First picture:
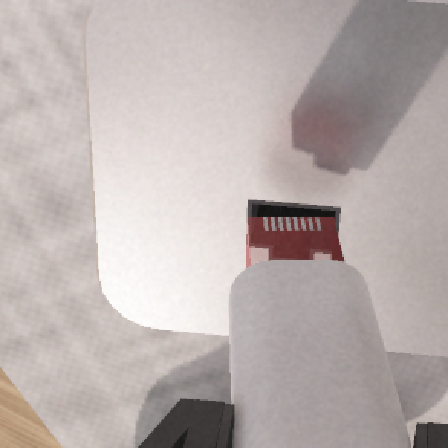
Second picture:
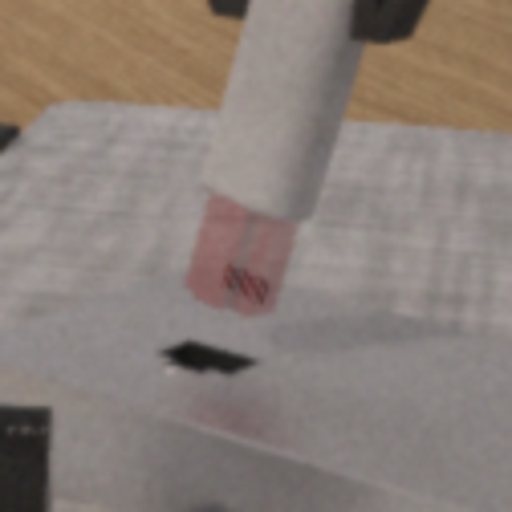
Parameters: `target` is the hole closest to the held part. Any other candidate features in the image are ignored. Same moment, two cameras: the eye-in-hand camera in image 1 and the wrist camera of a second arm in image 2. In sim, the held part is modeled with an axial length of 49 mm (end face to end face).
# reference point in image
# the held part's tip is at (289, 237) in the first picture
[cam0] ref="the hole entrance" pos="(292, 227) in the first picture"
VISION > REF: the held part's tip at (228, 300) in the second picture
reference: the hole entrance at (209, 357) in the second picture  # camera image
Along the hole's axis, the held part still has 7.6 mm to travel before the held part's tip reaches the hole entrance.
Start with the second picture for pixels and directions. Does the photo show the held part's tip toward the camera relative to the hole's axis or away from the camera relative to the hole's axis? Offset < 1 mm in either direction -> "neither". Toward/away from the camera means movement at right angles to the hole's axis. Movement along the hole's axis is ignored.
Away
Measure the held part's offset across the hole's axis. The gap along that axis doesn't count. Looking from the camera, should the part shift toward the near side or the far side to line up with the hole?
Near side
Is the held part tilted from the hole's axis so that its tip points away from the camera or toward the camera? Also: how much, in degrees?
1 deg toward
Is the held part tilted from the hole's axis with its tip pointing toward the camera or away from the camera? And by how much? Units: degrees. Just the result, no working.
1 deg toward
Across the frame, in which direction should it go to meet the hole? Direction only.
left
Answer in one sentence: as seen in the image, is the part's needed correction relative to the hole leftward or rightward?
Its needed correction is leftward.
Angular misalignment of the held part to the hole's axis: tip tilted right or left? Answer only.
Left
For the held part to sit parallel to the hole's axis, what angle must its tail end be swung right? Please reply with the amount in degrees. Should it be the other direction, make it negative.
-12
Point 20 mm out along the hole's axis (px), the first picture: (277, 320)
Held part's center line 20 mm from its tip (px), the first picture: (302, 322)
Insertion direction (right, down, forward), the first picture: [0.07, -0.47, 0.88]
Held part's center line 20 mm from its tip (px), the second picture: (266, 167)
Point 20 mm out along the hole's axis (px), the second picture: (216, 221)
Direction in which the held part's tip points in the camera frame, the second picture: [-0.25, 0.89, 0.39]
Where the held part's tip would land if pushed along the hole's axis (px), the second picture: (225, 351)
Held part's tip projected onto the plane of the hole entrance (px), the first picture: (294, 205)
